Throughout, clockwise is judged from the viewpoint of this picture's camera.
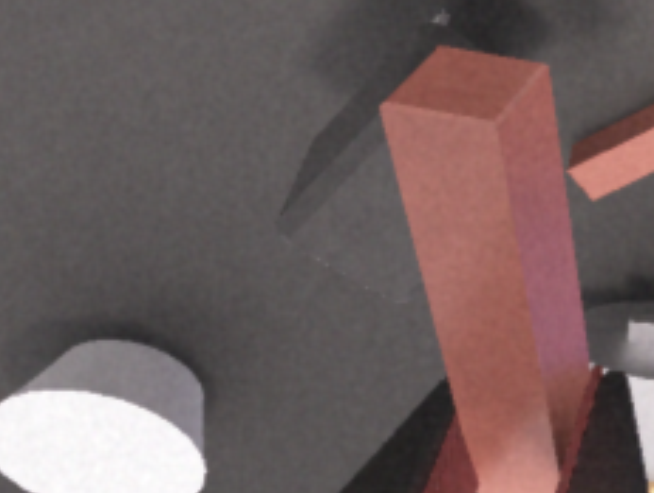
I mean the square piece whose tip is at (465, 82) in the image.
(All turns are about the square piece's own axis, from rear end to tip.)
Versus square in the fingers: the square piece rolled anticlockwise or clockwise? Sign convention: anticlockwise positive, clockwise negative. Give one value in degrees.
-12
